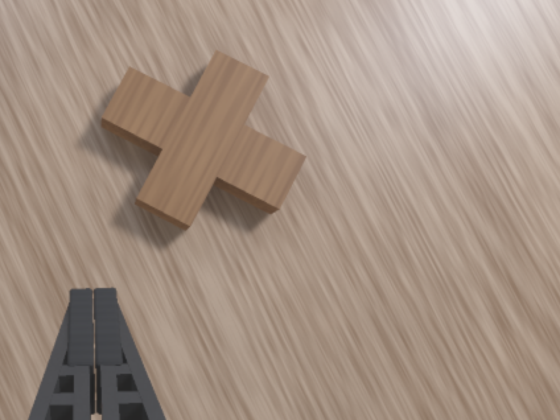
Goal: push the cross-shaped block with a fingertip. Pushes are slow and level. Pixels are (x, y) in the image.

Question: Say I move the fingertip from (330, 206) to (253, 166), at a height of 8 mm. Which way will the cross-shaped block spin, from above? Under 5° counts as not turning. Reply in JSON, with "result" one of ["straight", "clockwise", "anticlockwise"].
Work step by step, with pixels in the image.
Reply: In the image, it goes mostly left.
The center of mass is at (200, 141).
The push's line passes through the center of mass.
Pushing left, through the center of mass, slides it with almost no turn.
Answer: {"result": "straight"}
